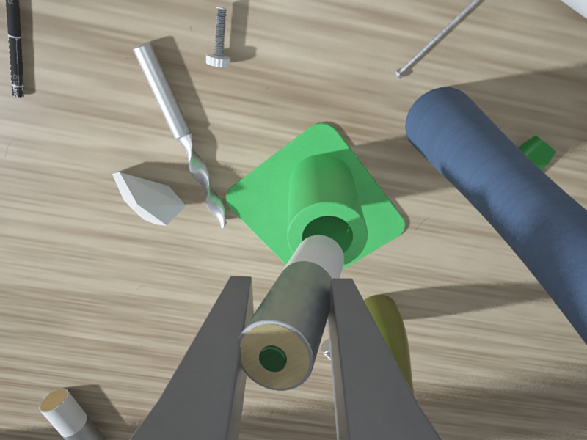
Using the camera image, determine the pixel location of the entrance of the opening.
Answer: (327, 237)
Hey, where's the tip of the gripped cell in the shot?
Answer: (320, 257)
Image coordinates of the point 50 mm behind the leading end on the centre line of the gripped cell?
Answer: (289, 324)
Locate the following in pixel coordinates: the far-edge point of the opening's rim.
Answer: (329, 258)
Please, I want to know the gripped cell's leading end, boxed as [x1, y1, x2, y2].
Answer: [296, 234, 344, 280]
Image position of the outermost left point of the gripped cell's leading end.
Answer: (296, 258)
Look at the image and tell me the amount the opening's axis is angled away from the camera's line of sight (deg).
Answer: 34 degrees
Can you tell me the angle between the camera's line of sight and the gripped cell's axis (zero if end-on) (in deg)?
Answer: 22 degrees
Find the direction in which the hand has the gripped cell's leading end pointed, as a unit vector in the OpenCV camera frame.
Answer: [0.22, -0.26, 0.94]
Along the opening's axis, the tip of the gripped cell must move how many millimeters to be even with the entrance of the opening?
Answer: 4.6 mm
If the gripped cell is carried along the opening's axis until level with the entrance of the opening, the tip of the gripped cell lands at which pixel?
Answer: (319, 250)
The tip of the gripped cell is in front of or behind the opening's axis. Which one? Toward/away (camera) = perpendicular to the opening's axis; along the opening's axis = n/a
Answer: behind
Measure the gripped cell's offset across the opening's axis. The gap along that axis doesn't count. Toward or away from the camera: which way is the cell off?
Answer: Away from the camera
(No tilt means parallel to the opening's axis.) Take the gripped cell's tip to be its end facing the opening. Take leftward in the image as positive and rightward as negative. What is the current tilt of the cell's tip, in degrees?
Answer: -11°
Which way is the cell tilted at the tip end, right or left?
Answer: Right
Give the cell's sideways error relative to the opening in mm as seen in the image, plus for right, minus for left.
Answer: -3.5 mm
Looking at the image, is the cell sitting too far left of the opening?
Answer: Yes
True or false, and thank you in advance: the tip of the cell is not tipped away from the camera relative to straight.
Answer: False
